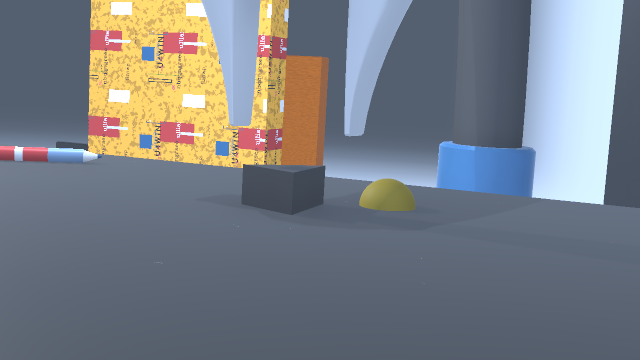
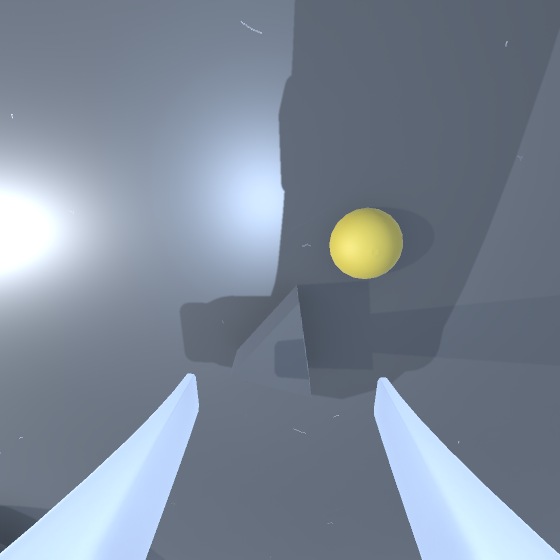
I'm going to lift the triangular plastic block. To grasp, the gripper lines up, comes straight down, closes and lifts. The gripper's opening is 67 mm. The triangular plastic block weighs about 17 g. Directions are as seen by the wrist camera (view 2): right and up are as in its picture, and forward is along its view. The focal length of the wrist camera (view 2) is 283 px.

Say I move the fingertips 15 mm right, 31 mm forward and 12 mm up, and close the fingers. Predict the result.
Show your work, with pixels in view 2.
Open fingertips: (247, 342) and (385, 344)
Their height above the table: 8 mm
Way in: a finger hits the triangular plastic block at (238, 371).
Answer: A finger hits the triangular plastic block on the way in.

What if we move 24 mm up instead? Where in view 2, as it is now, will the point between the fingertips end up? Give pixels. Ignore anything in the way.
(285, 328)

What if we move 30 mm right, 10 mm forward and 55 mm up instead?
(358, 249)
